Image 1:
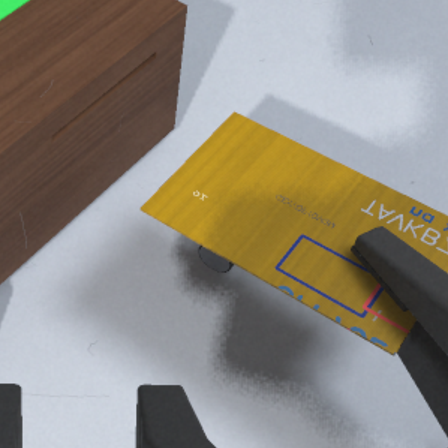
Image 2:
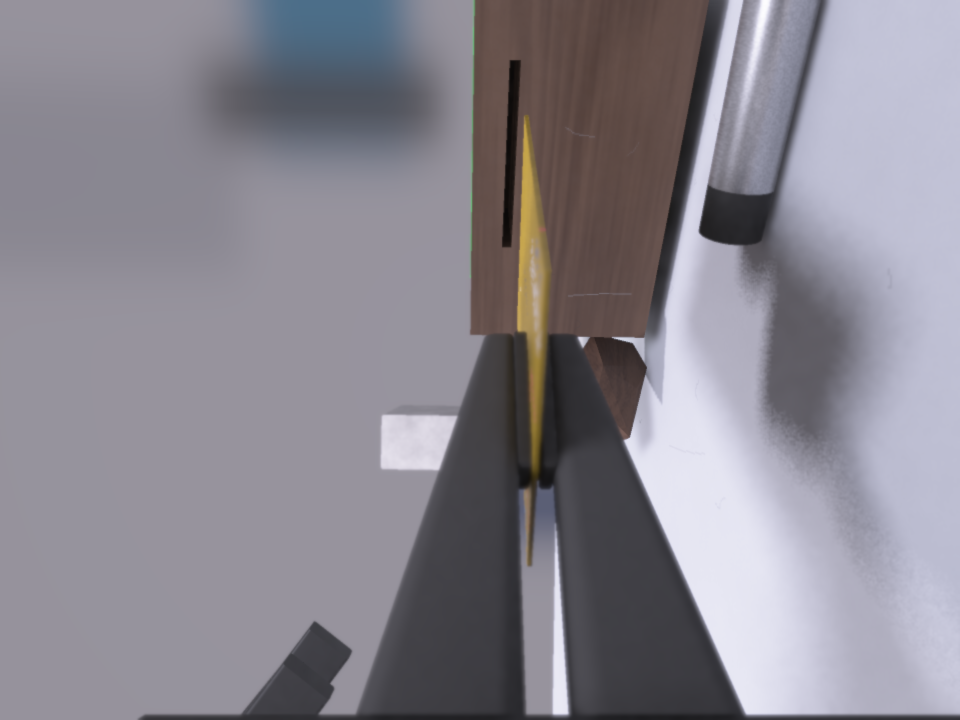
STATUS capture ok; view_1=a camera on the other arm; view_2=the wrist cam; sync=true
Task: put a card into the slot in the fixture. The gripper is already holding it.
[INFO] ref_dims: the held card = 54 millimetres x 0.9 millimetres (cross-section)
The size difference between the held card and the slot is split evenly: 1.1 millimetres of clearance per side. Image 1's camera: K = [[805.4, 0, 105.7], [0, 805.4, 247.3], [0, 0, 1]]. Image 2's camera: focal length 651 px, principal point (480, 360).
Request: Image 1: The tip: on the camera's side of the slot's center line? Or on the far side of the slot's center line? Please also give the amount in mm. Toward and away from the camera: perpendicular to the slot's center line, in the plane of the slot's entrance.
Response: camera's side, 1 mm
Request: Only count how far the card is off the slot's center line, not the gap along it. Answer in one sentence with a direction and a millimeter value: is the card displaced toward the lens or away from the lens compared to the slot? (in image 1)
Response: It is displaced 1 mm toward the lens.
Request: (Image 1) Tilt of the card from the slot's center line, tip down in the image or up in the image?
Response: down
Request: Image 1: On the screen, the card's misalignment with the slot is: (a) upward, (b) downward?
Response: (b) downward
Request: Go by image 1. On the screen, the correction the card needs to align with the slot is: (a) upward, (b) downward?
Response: (a) upward
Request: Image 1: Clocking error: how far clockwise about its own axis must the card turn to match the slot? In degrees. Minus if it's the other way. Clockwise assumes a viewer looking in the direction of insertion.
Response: 1
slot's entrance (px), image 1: (106, 95)
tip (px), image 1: (188, 158)
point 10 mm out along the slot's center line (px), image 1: (128, 108)
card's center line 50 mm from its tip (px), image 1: (325, 230)
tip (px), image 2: (522, 225)
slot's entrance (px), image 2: (510, 161)
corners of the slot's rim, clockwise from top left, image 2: (509, 59), (521, 60), (511, 247), (501, 247)
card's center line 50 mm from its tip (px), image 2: (528, 320)
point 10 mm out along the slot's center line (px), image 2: (512, 172)
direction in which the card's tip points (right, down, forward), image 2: [0.03, -0.54, 0.84]
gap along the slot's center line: 39 mm
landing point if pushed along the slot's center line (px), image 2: (515, 175)
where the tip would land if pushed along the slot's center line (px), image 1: (98, 105)
